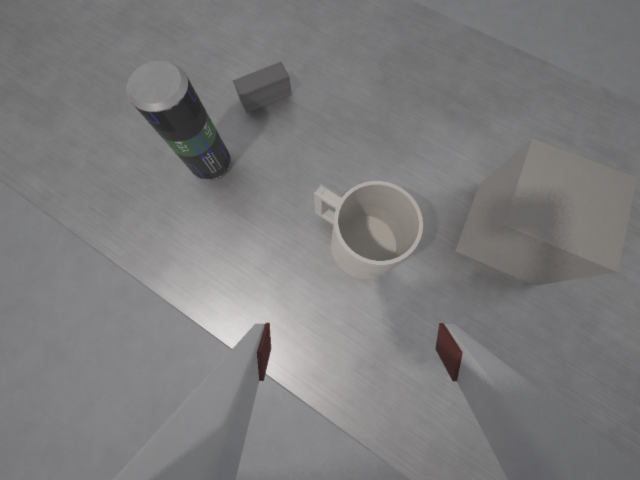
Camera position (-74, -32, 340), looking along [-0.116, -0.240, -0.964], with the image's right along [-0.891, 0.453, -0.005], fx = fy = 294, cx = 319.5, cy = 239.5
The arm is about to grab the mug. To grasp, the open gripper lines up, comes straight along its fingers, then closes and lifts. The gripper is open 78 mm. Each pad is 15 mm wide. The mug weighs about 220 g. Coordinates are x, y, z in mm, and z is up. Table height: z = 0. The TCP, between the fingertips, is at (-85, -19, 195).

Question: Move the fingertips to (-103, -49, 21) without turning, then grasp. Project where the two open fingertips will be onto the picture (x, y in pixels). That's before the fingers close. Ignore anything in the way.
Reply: (301, 294) and (374, 294)

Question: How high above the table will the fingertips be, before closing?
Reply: 21 mm

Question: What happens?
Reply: The fingers miss it, and close on air.
